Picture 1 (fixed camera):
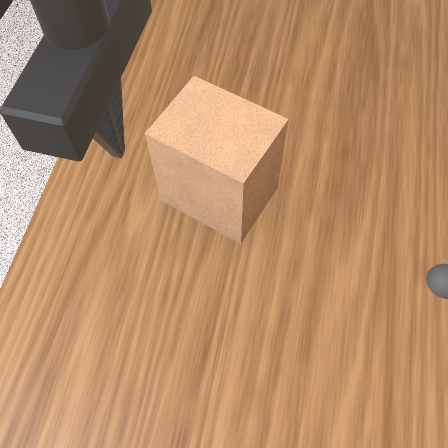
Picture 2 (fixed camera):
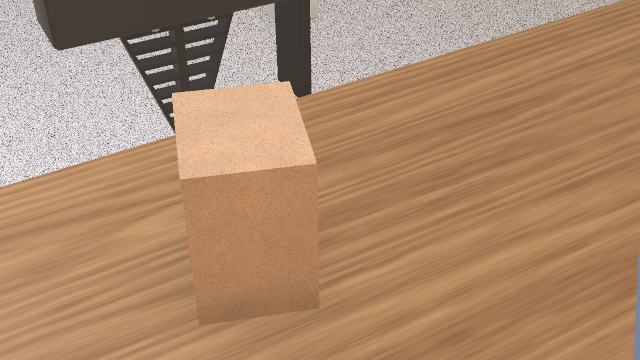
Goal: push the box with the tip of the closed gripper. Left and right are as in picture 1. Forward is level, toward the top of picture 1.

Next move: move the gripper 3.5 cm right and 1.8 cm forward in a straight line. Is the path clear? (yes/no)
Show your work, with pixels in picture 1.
Path of the gripper's tip: (118, 153) to (159, 136)
Height above the table: 3.4 cm to 3.4 cm
Nothing is in the way.
Answer: yes
